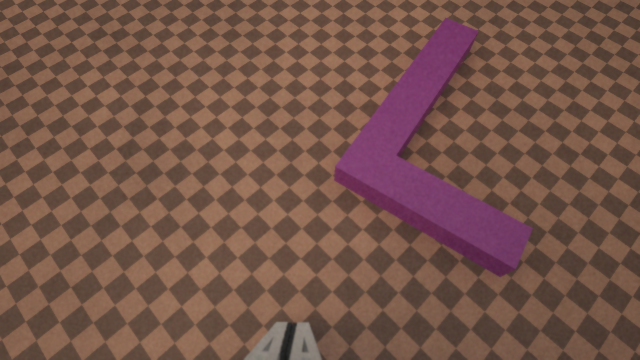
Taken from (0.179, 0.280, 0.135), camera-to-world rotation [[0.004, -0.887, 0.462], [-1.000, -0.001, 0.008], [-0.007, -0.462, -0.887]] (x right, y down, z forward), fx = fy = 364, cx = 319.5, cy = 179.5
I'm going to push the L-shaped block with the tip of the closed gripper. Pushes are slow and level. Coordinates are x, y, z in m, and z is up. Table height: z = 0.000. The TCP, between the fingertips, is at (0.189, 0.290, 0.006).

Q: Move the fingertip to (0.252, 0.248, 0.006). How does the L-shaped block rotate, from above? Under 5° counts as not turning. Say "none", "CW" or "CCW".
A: none

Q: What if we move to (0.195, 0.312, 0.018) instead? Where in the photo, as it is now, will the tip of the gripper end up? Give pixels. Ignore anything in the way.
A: (216, 308)
